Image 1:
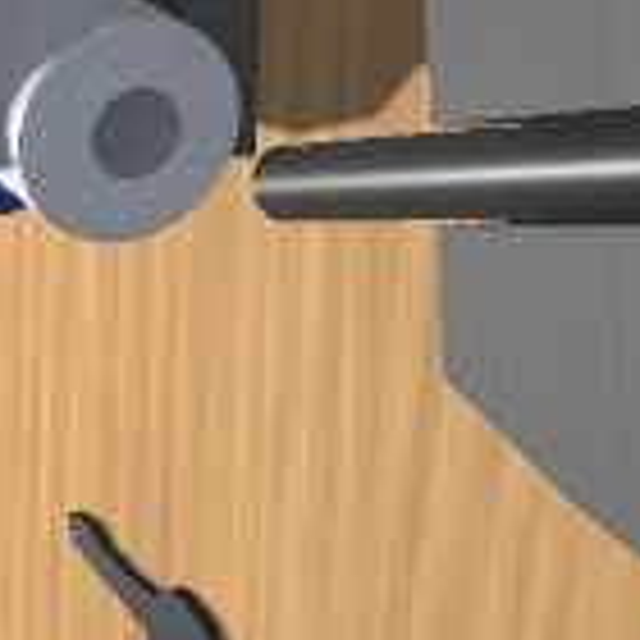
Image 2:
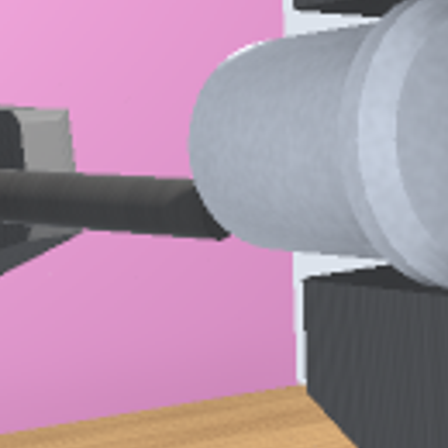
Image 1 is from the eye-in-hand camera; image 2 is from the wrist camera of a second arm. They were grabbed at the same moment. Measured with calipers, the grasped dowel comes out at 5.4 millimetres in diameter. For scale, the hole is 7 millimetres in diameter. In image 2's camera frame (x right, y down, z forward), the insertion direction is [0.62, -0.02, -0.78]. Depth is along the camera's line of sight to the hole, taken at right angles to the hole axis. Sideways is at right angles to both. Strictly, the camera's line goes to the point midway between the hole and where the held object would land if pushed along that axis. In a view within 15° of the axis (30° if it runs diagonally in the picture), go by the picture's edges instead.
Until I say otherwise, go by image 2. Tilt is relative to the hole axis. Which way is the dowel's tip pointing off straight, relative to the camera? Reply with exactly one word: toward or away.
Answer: away
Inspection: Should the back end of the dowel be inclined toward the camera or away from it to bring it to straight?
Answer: The back end should be inclined 22° away from the camera.
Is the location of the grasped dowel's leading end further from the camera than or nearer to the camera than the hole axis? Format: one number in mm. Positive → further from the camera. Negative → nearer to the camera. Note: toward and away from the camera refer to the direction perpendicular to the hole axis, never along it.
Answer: 0.6
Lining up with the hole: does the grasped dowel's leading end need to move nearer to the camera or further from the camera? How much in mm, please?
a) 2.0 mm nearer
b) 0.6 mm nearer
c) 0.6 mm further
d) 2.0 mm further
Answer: b
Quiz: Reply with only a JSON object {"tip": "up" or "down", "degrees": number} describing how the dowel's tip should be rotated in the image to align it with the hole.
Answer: {"tip": "up", "degrees": 2}
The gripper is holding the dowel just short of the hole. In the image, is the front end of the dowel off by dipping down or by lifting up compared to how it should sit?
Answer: down
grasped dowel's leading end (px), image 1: (286, 183)
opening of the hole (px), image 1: (137, 133)
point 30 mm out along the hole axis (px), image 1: (383, 297)
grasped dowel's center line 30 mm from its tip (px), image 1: (563, 169)
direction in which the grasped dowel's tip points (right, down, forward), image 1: [-0.68, 0.05, 0.73]
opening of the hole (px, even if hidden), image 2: (280, 144)
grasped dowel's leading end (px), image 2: (221, 210)
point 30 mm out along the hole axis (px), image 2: (123, 150)
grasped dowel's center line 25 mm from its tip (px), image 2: (23, 197)
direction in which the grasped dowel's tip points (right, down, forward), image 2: [0.87, 0.02, -0.49]
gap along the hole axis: 10.7 mm
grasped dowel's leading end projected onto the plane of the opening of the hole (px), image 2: (285, 213)
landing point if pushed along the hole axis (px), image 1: (207, 133)
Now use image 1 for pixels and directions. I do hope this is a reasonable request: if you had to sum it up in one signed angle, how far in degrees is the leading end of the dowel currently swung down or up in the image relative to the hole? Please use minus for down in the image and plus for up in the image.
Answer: -17°
